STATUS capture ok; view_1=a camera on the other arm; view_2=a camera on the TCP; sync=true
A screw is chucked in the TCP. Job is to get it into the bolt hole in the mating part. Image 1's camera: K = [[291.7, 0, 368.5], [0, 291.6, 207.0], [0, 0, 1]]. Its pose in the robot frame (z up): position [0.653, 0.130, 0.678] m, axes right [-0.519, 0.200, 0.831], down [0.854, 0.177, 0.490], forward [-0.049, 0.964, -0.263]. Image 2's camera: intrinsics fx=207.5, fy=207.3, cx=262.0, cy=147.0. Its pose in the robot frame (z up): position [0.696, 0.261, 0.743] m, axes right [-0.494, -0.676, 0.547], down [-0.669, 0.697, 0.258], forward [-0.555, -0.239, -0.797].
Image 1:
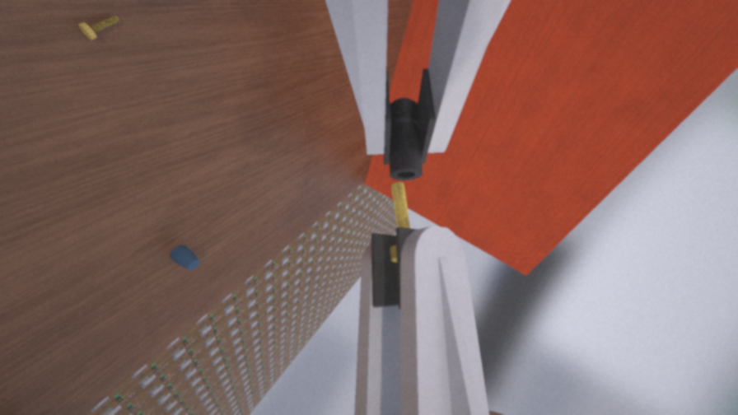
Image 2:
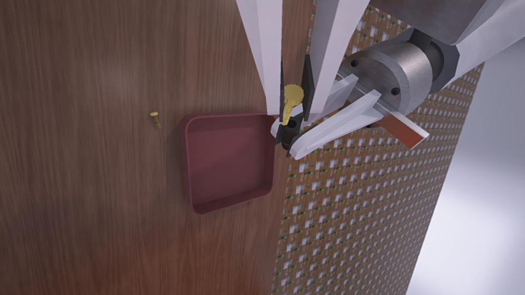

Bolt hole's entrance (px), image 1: (406, 175)
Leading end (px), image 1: (397, 184)
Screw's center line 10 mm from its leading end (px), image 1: (402, 215)
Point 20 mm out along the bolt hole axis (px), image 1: (409, 242)
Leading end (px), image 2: (284, 122)
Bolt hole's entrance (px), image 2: (291, 124)
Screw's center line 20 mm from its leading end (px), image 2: (292, 96)
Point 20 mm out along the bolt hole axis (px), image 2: (294, 99)
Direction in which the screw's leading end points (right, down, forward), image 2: [-0.09, 0.46, 0.88]
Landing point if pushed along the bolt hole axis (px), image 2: (283, 124)
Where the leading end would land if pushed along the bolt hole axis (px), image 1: (397, 179)
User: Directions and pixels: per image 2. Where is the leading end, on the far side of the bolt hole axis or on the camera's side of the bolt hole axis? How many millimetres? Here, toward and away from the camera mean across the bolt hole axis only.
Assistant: Camera's side, 0.5 mm
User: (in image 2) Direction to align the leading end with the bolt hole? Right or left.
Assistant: Right
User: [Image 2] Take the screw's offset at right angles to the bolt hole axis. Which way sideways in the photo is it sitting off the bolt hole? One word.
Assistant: left
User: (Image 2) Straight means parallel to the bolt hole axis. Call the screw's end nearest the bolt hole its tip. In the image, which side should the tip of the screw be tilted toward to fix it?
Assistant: Right
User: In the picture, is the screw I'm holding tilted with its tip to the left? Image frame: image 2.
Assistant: Yes
